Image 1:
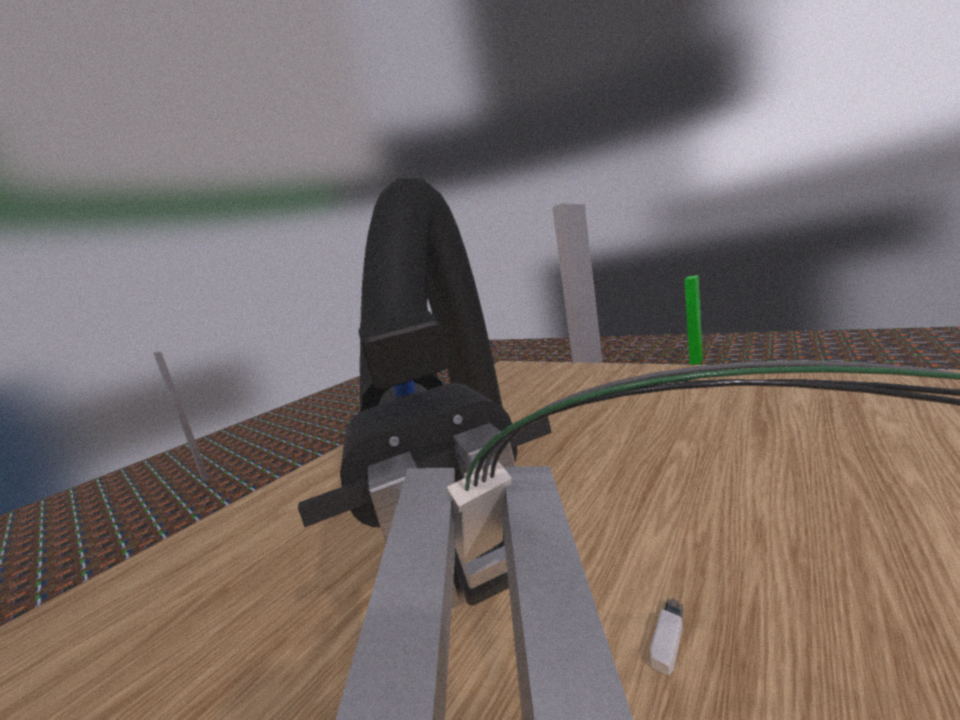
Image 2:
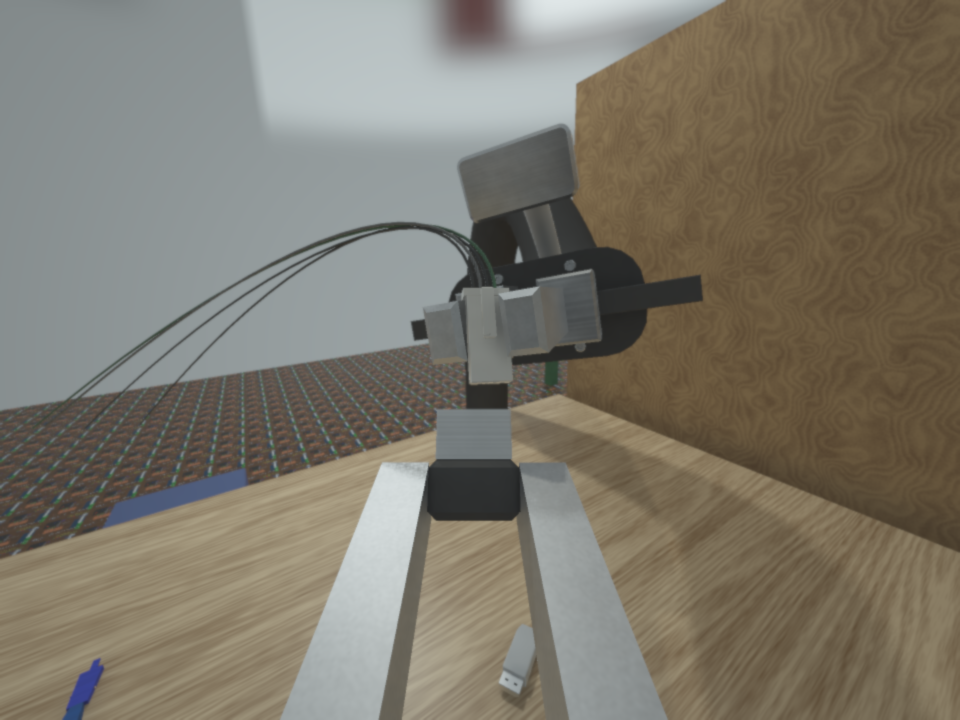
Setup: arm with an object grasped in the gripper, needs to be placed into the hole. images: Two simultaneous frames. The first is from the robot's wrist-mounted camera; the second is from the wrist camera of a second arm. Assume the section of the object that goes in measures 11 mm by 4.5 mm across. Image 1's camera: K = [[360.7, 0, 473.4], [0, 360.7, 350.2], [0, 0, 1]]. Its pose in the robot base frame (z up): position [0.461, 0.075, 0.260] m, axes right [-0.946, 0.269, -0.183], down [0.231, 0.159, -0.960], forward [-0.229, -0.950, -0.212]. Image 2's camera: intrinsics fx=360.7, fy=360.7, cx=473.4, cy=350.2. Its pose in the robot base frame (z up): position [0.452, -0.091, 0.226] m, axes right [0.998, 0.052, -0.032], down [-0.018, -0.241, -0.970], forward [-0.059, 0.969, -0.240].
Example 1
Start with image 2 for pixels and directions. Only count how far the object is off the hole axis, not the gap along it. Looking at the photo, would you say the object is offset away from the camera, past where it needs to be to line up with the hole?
Yes
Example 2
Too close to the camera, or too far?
Too far.
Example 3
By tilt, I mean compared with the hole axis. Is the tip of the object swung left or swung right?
It's swung right.
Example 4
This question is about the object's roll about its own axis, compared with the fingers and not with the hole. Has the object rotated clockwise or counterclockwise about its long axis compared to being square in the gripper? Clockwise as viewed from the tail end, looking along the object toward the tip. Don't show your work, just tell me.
counterclockwise
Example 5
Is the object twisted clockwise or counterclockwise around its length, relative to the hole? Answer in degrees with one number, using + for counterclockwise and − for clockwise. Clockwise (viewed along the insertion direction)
7.9
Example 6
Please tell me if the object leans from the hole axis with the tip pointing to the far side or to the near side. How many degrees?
6.3° to the far side
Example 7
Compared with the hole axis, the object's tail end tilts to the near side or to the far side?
near side
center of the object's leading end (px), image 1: (479,545)
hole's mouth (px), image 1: (491,540)
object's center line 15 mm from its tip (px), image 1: (479,510)
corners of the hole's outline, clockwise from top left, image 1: (467,540), (506,523), (515,541), (475,559)
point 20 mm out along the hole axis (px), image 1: (492,507)
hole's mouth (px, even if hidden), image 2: (473,412)
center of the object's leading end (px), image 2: (491,382)
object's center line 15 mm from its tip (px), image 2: (487,327)
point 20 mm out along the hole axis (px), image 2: (473,336)
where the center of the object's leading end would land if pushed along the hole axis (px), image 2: (491,413)
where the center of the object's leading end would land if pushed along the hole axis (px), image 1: (479,556)
